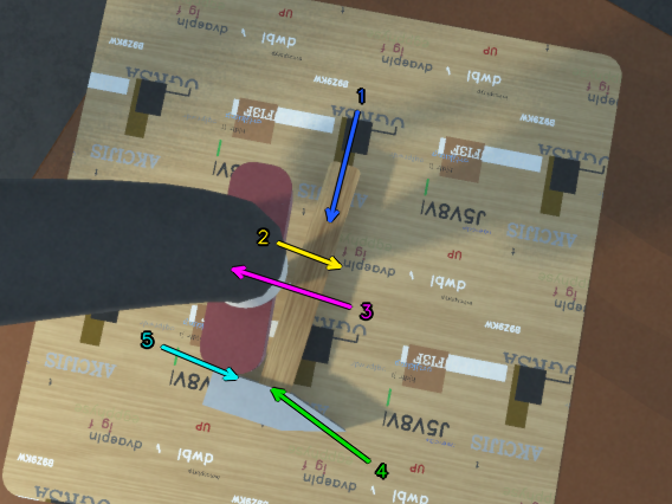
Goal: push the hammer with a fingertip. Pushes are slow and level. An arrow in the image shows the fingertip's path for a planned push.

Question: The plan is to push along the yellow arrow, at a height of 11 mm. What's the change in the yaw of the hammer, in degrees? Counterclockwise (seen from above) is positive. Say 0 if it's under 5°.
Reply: -19

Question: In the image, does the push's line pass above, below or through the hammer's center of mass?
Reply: Above it

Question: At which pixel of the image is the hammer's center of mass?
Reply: [268, 390]

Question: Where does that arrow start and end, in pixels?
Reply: From [278, 243] to [339, 266]
